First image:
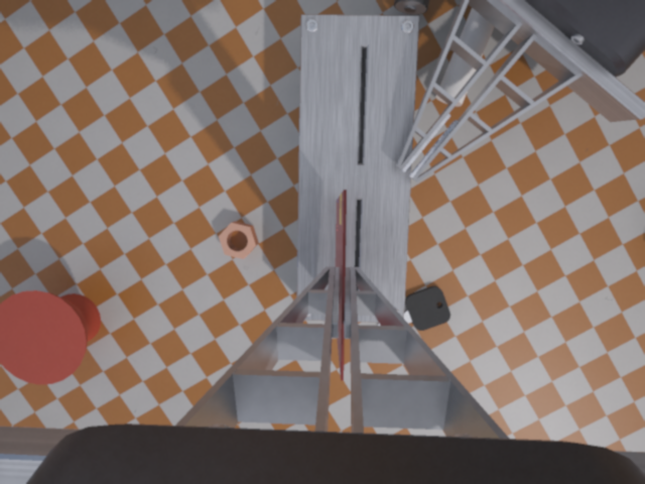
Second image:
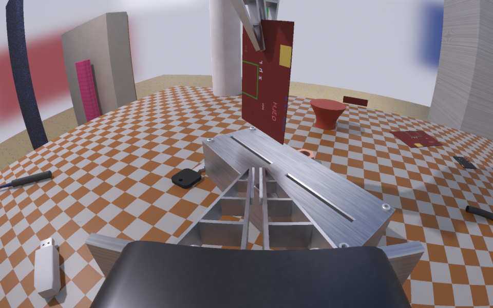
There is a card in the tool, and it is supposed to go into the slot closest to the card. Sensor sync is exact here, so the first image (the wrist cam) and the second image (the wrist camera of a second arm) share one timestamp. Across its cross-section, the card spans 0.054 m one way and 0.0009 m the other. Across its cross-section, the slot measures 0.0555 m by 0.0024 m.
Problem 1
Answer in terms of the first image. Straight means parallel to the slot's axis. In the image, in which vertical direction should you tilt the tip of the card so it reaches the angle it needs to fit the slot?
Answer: Up

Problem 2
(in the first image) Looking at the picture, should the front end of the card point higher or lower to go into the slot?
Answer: higher

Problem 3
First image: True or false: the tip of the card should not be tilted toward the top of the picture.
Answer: False

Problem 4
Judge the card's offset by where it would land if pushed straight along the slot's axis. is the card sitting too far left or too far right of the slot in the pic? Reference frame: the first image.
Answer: too far left

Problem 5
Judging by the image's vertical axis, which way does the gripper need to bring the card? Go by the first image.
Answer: Down

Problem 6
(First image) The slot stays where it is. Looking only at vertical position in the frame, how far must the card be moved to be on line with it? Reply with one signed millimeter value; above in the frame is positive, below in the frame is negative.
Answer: -1.0 mm

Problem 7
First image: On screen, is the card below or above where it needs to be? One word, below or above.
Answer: above
